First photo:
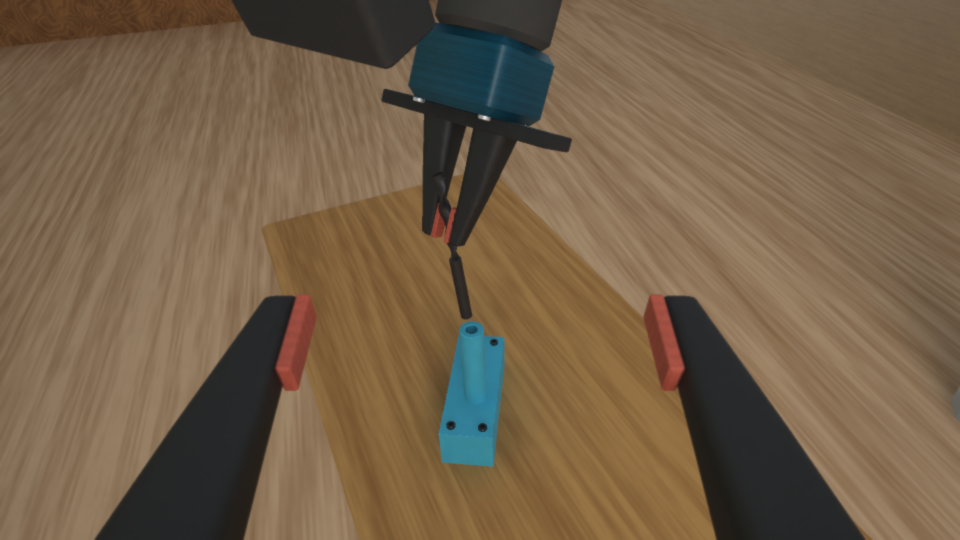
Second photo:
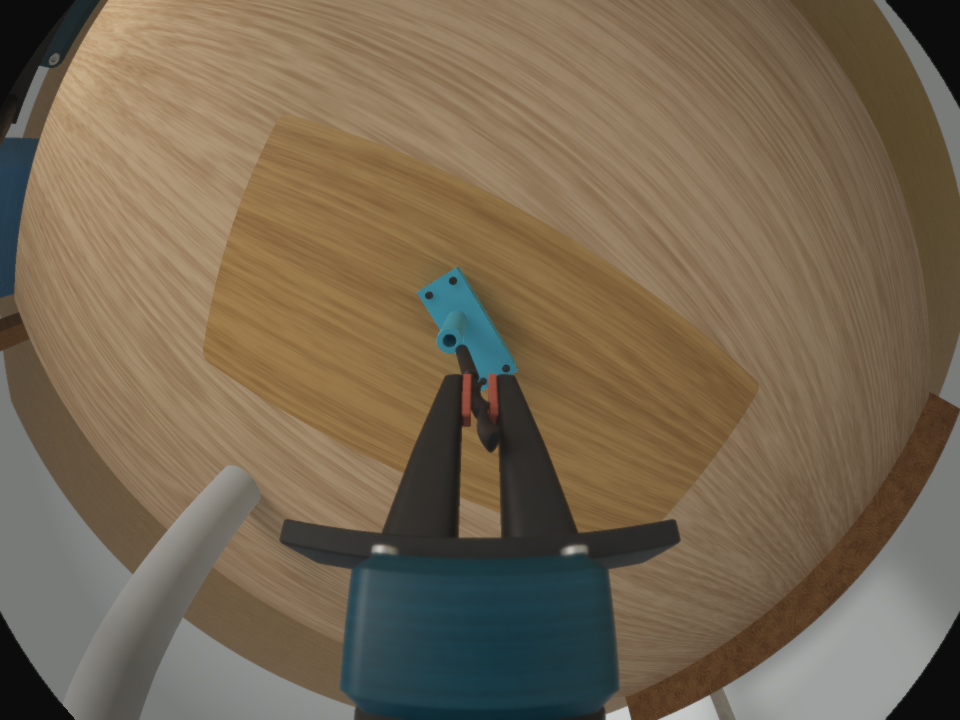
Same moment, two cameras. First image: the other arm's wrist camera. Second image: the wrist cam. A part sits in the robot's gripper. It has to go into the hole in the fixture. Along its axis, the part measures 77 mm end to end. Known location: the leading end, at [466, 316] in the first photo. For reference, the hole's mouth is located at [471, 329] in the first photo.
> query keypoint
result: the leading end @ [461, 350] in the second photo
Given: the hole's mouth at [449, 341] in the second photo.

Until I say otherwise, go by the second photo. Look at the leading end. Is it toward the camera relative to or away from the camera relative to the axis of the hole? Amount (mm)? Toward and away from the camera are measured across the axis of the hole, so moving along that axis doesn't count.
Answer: 2 mm away
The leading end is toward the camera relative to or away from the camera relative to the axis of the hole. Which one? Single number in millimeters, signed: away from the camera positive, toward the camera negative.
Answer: 2
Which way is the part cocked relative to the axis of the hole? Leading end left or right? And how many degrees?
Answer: 8 degrees left
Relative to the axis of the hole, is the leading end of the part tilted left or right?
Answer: left
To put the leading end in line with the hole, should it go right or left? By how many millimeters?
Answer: 6 mm left
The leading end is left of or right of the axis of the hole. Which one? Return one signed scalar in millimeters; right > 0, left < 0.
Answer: 6
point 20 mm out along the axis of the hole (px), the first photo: [469, 297]
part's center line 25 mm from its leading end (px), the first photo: [458, 274]
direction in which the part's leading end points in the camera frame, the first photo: [0.15, 0.83, 0.53]
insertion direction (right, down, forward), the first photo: [0.04, 0.79, 0.61]
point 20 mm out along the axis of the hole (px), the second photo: [445, 353]
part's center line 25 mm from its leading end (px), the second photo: [468, 369]
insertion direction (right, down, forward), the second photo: [0.00, -0.30, 0.95]
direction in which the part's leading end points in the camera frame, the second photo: [-0.14, -0.30, 0.94]
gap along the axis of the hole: 3 mm
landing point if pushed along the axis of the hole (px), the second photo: [462, 348]
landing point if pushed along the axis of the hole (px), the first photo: [467, 320]
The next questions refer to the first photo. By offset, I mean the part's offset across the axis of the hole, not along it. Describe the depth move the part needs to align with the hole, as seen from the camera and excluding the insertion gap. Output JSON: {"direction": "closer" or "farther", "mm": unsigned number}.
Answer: {"direction": "closer", "mm": 6}
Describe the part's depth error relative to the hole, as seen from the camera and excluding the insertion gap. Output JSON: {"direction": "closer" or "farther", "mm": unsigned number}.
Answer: {"direction": "farther", "mm": 6}
